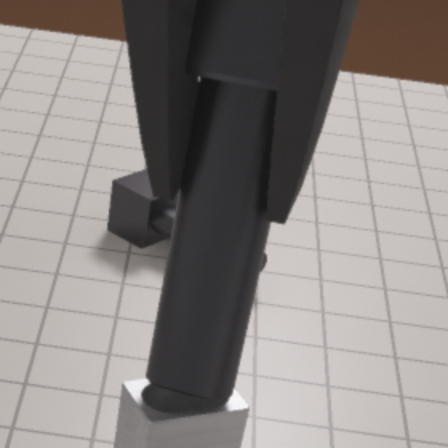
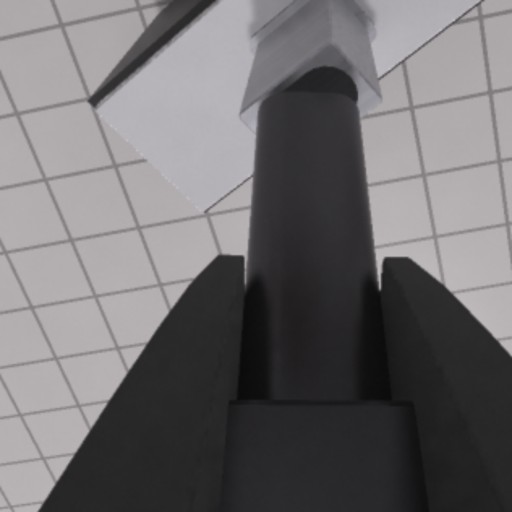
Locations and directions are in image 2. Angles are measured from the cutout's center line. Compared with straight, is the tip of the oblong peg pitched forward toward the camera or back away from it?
The tip is pitched forward toward the camera.

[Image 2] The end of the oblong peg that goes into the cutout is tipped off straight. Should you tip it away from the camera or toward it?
away

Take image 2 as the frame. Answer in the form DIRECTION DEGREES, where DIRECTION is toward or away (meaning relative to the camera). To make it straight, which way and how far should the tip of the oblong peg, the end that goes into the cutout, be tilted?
away 16

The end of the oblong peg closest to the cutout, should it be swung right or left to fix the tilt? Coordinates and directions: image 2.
It should be swung right.

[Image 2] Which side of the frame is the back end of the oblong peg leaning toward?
Right

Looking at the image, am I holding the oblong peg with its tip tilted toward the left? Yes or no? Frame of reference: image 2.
Yes

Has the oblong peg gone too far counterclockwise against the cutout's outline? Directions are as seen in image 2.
No
